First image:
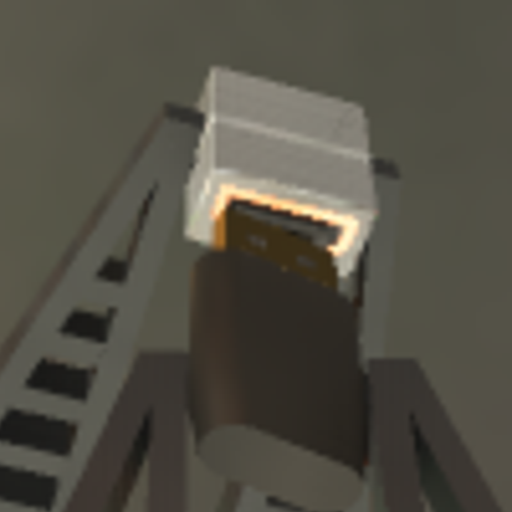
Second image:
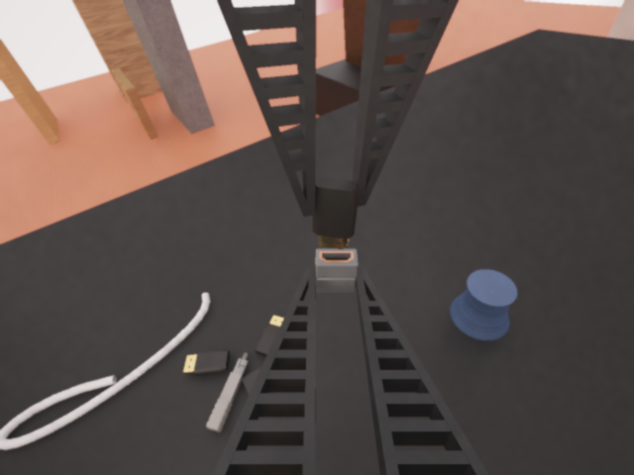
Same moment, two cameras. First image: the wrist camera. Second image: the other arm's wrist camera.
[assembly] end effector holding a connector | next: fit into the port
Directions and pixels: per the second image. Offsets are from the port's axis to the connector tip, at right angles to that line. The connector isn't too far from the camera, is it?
Yes, it is.
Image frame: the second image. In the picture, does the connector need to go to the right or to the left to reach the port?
It needs to go to the right.
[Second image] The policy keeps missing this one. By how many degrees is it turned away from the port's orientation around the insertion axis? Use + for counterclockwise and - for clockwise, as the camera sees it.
-11°
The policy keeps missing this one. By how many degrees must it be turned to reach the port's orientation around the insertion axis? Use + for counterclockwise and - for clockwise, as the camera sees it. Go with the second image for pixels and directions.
11°
